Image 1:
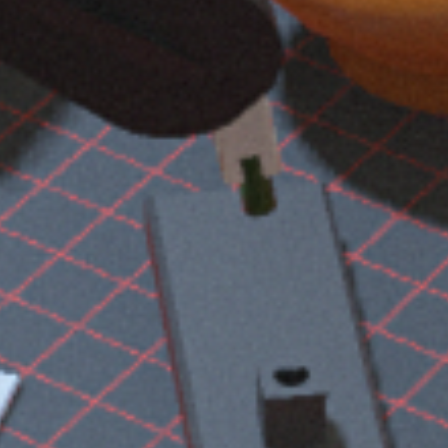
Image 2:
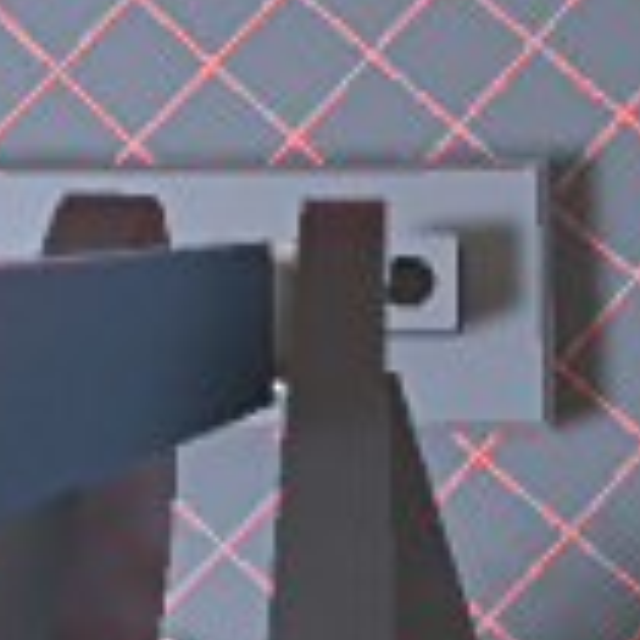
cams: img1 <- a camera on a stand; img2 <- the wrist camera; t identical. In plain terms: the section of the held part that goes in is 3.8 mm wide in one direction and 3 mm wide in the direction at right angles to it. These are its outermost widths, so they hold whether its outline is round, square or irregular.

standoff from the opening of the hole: 23.3 mm
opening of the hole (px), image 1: (291, 375)
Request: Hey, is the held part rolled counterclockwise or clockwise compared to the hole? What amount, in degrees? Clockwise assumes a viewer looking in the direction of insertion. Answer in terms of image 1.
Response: Hard to tell from this view: probably between 23.0 degrees clockwise and 5.0 degrees counterclockwise. I'd look again from closer, or from another side.
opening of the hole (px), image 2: (407, 281)
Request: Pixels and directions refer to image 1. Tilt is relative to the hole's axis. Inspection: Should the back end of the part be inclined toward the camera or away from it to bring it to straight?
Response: The back end should be inclined 5.5° toward the camera.
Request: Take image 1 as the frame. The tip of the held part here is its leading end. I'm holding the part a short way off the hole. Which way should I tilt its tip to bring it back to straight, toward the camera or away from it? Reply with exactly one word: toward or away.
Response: away
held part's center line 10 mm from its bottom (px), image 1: (243, 130)
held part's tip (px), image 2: (360, 293)
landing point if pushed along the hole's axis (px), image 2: (396, 327)
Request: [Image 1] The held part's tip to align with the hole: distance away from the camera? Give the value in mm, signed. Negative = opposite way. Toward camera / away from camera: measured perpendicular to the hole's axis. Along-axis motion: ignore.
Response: -0.3
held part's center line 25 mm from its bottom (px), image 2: (234, 326)
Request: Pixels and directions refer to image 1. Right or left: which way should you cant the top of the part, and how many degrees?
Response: Right, 10.6 degrees
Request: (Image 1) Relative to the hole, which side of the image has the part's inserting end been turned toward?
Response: Right
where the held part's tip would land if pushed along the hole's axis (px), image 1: (260, 373)
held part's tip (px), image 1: (260, 207)
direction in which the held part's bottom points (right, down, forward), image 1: [0.16, 0.85, 0.50]
